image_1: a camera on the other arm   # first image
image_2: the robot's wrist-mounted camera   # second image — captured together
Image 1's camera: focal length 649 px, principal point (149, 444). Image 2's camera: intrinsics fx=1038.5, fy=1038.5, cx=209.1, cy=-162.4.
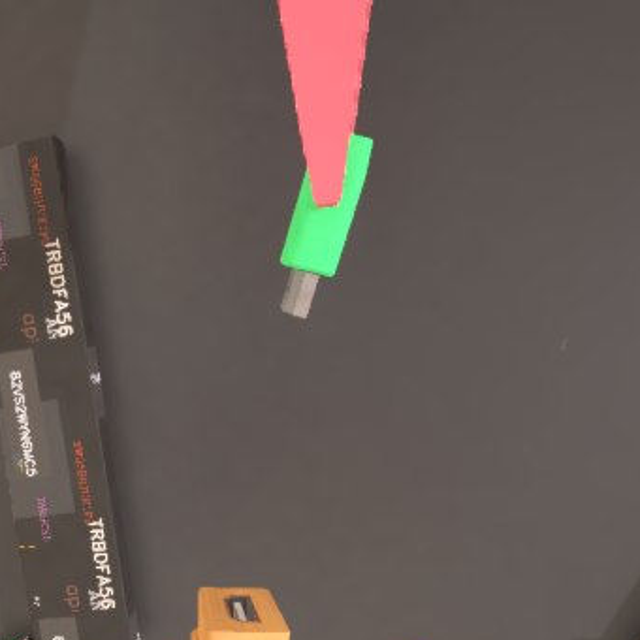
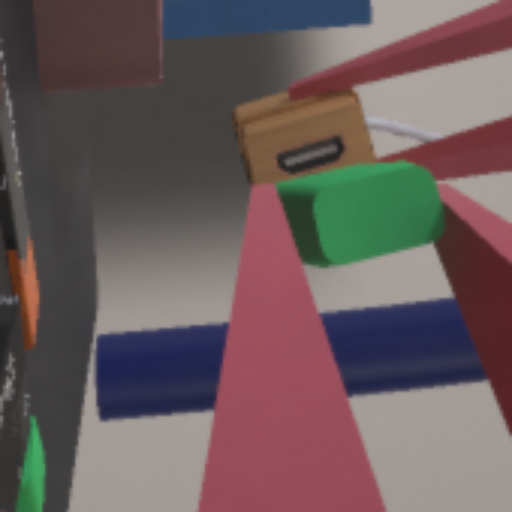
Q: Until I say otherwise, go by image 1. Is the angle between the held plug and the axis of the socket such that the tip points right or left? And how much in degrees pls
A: Left, 14°

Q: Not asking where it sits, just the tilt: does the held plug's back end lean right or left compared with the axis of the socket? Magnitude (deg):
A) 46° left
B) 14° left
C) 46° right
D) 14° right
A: D

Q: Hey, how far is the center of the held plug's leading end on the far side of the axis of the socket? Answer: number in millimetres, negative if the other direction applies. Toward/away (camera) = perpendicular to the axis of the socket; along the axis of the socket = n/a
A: 8.1

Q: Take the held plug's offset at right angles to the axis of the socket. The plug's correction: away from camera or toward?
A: Toward the camera.

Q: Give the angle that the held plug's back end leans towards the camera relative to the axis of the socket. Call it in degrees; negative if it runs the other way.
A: 11

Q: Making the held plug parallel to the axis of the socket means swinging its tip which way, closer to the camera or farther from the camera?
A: Closer

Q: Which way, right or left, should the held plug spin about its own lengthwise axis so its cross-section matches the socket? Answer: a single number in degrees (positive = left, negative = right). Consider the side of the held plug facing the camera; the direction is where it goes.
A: -6

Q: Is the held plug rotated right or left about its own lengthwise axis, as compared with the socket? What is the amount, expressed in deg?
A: Left, 6°
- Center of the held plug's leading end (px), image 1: (292, 312)
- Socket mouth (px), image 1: (240, 608)
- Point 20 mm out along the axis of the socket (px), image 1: (243, 514)
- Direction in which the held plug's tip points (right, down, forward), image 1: [-0.23, 0.92, 0.33]
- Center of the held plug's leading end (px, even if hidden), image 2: (304, 209)
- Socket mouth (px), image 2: (311, 156)
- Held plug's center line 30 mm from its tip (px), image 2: (369, 213)
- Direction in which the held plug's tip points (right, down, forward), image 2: [-0.18, 0.32, 0.93]
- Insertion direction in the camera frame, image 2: [-0.03, 0.05, 1.00]
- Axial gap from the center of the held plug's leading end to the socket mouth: 61.8 mm
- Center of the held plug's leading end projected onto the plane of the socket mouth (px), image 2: (268, 120)
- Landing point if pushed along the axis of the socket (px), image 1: (280, 598)

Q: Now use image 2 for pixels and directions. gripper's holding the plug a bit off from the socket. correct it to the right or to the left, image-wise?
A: to the right

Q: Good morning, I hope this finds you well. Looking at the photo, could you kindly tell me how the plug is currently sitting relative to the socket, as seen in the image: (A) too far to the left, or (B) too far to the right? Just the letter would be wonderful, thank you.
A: A
